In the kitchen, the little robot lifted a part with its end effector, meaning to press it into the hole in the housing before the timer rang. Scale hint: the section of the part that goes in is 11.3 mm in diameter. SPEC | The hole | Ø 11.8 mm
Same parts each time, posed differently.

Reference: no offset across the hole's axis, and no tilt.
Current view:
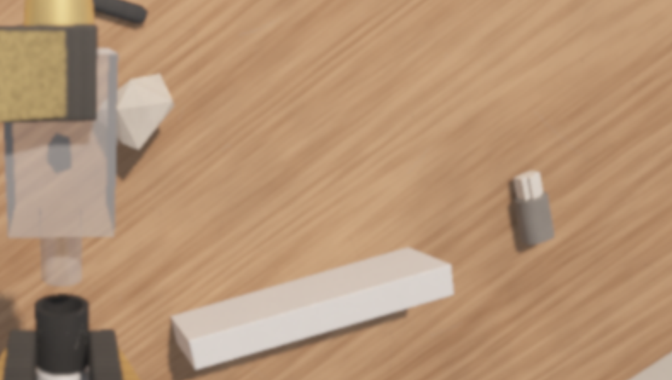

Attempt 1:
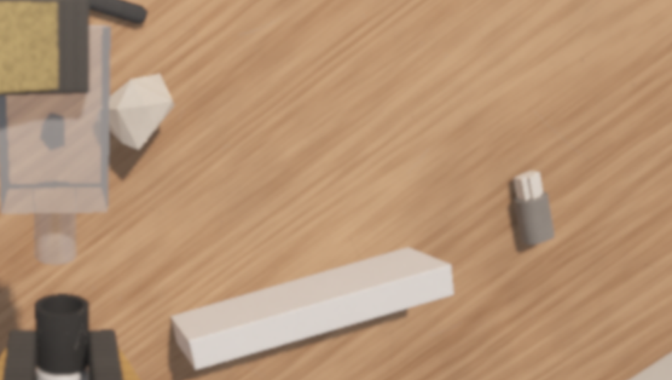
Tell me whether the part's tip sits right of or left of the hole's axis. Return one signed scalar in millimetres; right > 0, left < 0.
-1.6
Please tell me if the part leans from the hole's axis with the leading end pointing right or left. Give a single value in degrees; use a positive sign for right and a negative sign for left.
0
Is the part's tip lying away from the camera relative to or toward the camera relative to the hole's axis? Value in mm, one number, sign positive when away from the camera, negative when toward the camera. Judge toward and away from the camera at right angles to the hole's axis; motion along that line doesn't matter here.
1.7
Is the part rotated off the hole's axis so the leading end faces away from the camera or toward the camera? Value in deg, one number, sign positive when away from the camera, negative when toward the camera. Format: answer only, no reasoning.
0
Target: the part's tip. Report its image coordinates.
(55, 257)
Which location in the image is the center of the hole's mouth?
(61, 304)

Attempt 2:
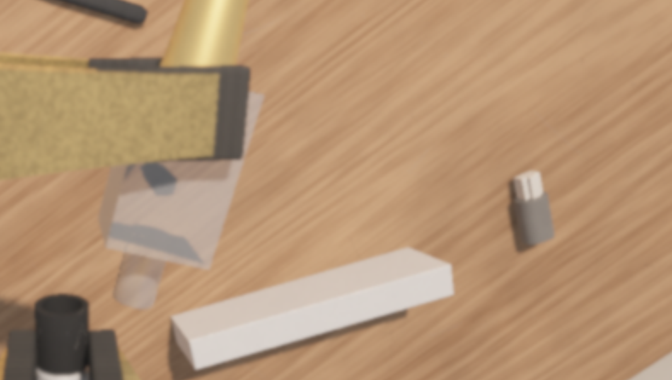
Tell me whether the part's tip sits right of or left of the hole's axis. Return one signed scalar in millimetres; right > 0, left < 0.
19.5
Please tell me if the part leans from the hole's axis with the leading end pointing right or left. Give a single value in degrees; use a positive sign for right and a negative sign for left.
-13
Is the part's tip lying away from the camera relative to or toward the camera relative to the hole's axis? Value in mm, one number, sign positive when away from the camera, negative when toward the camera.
-1.5
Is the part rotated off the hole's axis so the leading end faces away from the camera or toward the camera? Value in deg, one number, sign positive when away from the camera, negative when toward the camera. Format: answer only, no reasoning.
-4
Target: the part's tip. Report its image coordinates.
(132, 300)
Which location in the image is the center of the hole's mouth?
(61, 304)

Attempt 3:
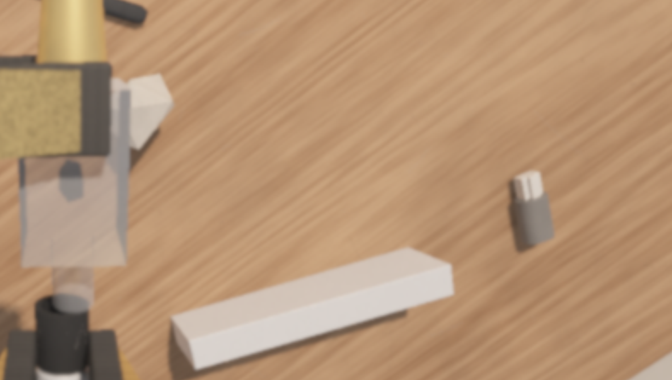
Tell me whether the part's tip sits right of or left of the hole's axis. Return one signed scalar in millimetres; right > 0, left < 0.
3.1
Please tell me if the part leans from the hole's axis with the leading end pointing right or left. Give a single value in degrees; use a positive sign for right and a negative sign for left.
0
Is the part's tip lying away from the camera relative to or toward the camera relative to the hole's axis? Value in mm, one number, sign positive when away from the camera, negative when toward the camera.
0.0
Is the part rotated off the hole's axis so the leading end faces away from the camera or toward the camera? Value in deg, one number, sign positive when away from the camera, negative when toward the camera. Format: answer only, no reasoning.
0
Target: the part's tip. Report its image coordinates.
(72, 304)
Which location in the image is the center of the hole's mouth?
(61, 304)

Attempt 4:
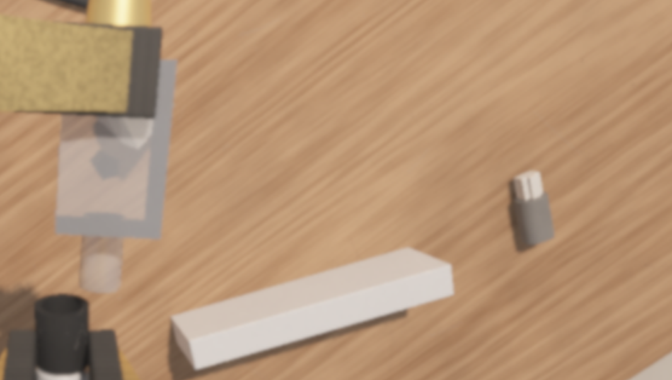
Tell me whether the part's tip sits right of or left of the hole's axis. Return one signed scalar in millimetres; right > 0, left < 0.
10.3
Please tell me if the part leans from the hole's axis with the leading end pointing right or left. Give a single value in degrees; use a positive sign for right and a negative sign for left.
-4
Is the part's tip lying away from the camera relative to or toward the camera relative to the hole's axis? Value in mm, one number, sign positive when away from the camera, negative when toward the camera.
-0.2
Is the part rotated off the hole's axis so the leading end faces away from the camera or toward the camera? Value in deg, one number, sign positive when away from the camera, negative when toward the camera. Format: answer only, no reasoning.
-8
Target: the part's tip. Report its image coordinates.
(99, 287)
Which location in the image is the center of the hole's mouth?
(61, 304)

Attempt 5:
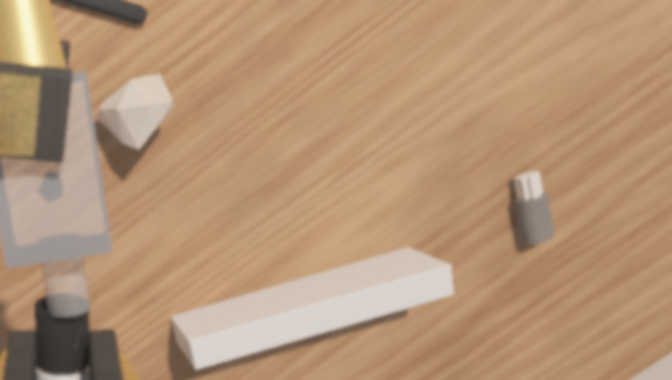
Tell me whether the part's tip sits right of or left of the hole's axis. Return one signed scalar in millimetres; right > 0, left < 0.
2.2
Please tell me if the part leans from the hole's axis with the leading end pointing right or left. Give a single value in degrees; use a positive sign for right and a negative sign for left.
8
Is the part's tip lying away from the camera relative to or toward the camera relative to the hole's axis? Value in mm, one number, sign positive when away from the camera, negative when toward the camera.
-6.5
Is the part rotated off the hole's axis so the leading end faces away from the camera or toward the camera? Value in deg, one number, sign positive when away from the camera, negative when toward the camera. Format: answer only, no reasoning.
-9
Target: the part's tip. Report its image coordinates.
(70, 310)
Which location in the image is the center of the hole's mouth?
(61, 304)

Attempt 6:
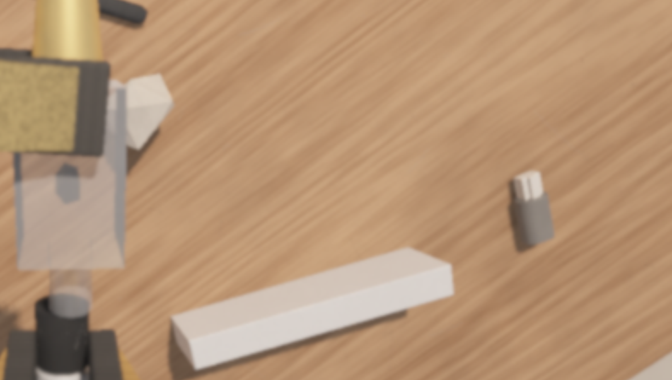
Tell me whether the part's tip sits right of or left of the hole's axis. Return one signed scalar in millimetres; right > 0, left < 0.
2.4
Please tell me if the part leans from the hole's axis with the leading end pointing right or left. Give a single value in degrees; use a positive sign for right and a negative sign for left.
0
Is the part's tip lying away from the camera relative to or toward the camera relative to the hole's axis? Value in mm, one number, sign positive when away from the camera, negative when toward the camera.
-3.6
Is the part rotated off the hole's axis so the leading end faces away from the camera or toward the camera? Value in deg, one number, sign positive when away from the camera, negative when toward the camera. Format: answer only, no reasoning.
-2
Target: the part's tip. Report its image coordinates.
(70, 309)
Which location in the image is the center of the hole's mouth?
(61, 304)

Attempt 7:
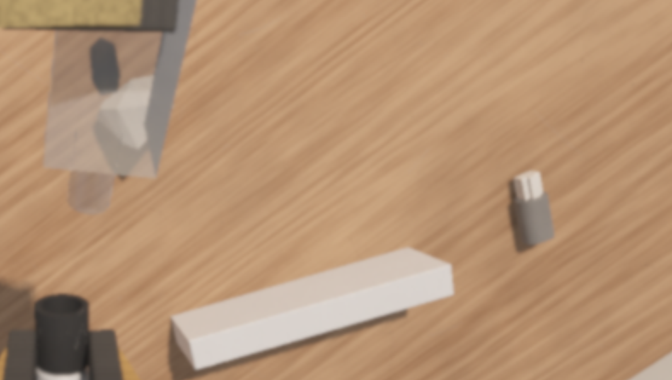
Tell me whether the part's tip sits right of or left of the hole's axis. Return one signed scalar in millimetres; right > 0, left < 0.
7.2
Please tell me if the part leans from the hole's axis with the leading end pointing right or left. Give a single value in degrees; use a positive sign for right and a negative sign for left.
-7
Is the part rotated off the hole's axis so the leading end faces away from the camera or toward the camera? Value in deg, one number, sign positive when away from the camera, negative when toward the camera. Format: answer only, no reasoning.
16
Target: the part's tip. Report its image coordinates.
(87, 203)
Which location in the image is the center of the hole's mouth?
(61, 304)
